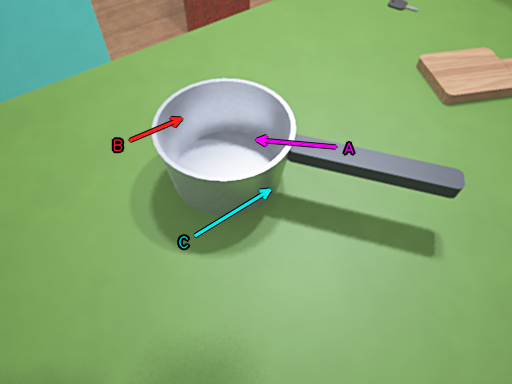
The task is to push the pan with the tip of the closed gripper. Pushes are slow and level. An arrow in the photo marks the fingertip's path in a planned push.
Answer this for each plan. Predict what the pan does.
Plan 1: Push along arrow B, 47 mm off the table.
It slides, and turns clockwise by about 20° (seen from above).
